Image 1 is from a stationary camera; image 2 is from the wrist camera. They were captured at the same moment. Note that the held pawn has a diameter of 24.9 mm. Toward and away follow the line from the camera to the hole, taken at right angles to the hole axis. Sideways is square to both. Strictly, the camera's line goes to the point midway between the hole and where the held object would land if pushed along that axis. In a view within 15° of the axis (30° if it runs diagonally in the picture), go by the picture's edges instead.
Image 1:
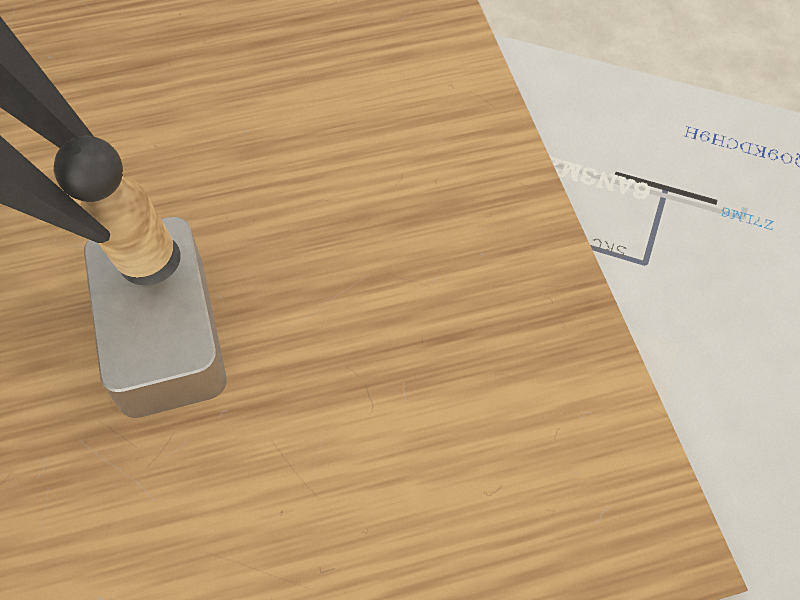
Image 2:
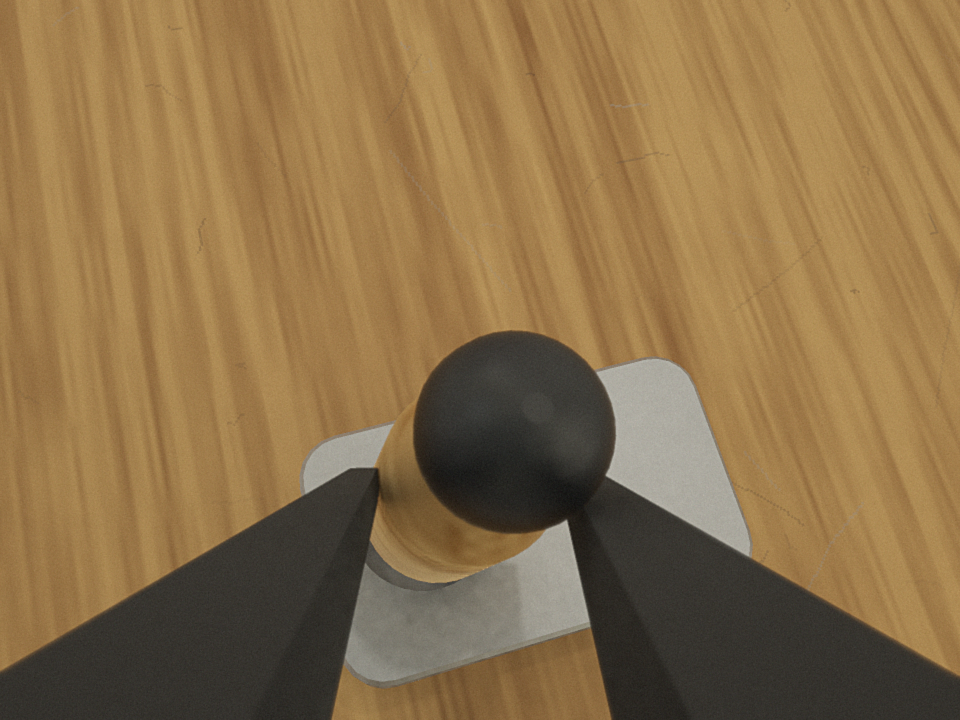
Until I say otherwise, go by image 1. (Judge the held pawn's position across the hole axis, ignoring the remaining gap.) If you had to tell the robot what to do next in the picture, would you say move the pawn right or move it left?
I'd say move it right.
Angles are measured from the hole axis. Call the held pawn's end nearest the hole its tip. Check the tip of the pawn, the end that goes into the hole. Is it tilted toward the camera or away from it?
Away from it
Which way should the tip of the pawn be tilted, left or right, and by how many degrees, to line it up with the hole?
Left, 5 degrees
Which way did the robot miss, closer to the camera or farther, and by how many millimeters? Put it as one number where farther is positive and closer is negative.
-1.8 mm
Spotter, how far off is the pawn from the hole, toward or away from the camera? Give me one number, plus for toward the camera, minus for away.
+1.8 mm
